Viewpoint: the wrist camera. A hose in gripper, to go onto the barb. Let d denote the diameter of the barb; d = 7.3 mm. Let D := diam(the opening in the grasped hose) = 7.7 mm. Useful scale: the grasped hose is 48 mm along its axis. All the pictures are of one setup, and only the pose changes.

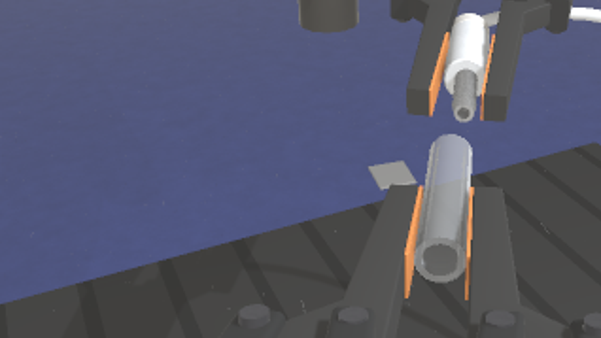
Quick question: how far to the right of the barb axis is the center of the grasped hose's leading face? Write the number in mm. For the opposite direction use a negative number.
-3

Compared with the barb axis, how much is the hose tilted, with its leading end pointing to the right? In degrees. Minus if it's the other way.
0
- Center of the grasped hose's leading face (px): (451, 152)

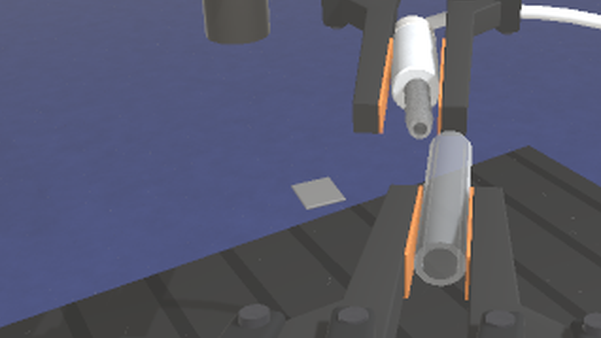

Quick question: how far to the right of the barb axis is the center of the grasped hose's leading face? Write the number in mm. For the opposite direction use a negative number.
7

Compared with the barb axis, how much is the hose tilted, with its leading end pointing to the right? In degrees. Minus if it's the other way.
7
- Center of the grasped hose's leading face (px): (450, 149)

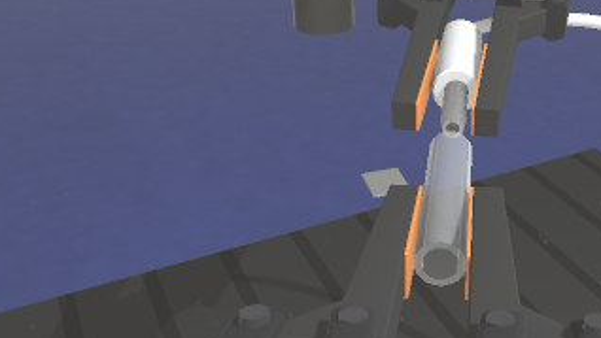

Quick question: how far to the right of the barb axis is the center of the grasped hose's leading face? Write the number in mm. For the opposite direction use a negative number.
0

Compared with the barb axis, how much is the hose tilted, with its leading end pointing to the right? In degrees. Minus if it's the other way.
0
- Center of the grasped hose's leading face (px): (450, 149)

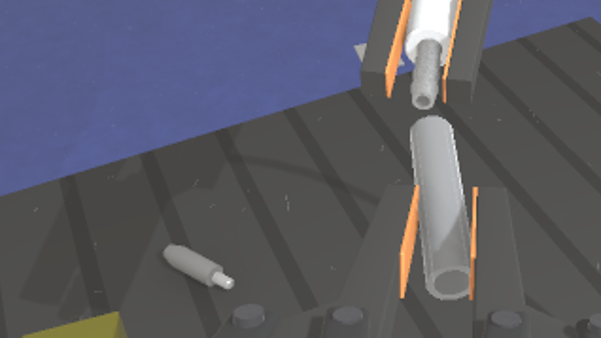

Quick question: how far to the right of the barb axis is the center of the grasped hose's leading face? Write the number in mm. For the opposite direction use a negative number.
3

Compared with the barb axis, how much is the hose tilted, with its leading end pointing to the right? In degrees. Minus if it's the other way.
-9
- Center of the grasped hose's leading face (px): (431, 131)

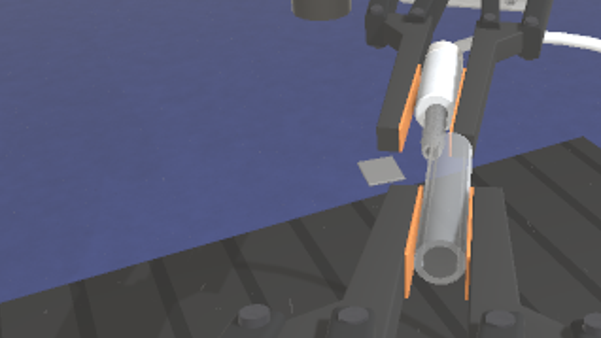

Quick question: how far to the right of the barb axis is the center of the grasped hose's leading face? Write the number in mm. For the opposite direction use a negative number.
5

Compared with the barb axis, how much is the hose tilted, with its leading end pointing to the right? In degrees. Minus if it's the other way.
0
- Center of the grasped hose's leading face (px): (451, 150)

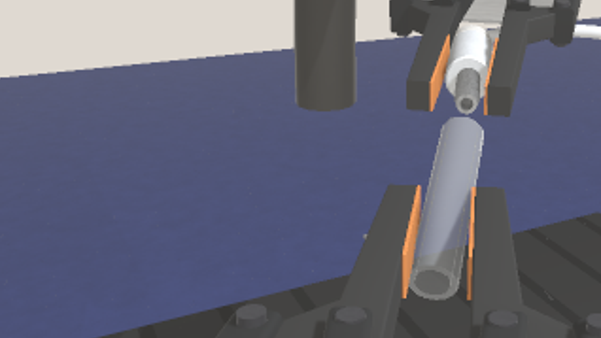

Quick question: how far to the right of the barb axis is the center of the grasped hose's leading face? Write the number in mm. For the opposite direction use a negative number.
0

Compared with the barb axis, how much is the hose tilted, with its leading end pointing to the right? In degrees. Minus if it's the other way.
4
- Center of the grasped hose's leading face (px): (463, 132)

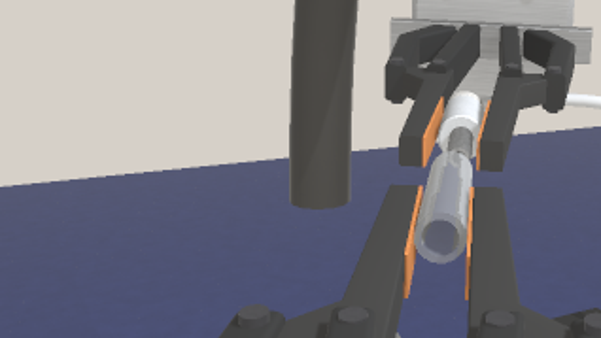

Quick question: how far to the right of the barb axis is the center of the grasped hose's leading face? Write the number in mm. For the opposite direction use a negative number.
-1

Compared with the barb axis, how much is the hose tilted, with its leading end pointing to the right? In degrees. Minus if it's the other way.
1
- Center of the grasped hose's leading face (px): (451, 171)

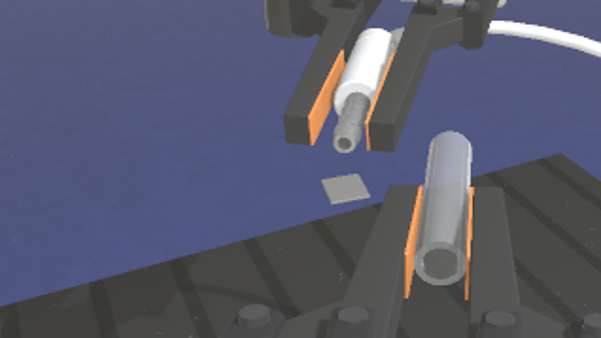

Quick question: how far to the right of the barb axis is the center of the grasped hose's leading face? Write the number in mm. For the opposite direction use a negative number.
27

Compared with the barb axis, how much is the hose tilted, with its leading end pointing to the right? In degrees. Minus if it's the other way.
0
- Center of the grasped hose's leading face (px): (450, 149)
